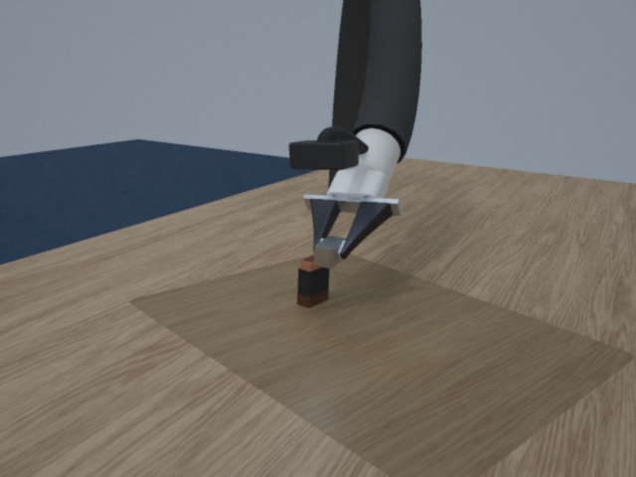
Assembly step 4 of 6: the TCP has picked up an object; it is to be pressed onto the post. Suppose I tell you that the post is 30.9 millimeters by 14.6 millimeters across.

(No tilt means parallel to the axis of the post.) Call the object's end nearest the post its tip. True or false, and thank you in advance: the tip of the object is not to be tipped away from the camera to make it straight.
True
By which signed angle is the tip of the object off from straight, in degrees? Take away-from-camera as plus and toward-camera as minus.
+3°
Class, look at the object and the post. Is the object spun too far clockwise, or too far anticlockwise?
anticlockwise
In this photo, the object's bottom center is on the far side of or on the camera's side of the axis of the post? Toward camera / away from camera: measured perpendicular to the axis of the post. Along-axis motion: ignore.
camera's side
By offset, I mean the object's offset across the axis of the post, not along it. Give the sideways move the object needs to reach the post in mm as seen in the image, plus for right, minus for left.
-15.2 mm
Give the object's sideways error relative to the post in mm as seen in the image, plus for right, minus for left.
+15.2 mm
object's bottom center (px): [330, 260]
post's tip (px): [314, 258]
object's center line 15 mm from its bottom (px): [330, 246]
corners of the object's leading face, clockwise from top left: [312, 265], [329, 253], [347, 256], [331, 269]
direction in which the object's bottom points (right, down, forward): [-0.02, 0.94, 0.34]
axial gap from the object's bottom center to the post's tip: 2.3 mm
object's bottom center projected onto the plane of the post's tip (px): [330, 263]
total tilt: 3 degrees
